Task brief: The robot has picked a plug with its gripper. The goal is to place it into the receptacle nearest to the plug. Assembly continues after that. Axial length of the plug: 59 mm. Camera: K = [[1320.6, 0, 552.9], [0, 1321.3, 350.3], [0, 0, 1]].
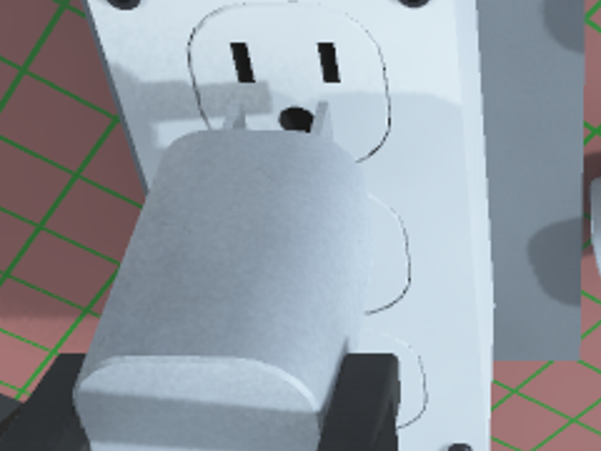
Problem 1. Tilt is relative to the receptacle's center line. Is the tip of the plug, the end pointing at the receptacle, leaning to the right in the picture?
Yes
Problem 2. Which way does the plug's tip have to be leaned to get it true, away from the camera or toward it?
Toward
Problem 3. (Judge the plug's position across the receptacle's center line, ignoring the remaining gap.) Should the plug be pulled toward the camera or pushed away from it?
pulled
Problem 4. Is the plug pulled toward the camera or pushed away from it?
pushed
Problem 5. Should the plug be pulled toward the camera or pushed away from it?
pulled
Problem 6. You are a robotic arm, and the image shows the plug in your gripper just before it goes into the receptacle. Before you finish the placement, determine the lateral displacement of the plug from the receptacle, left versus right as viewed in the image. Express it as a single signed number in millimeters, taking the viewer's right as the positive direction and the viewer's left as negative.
+1.1 mm
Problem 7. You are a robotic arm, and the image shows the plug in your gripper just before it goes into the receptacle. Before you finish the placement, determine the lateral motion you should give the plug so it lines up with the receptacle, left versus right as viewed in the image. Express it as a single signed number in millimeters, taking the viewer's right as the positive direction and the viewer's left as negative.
-1.1 mm
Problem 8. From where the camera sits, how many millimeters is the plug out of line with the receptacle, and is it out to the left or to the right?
1.1 mm, to the right
